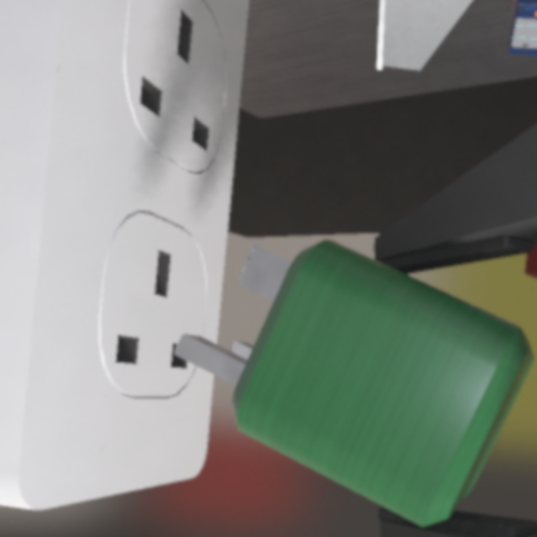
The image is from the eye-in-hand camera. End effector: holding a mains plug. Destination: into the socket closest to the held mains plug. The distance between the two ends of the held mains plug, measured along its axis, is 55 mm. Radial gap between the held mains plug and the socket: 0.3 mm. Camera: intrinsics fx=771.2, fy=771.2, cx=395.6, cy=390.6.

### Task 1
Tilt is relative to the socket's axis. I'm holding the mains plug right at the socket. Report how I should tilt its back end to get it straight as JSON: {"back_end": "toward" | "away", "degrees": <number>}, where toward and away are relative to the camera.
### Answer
{"back_end": "away", "degrees": 2}
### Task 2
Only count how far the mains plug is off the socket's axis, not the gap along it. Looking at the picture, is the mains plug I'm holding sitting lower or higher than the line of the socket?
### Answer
higher
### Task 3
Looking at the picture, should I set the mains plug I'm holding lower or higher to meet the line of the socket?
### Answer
lower
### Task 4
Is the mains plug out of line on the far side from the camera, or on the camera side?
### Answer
On the camera side, 13.9 mm.
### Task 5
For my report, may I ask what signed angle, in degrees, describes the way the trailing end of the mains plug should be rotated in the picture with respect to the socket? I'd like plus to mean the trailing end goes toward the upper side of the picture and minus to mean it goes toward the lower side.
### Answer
+20°
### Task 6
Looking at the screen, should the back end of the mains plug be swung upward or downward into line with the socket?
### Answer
upward
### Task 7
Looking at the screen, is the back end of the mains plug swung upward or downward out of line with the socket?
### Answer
downward
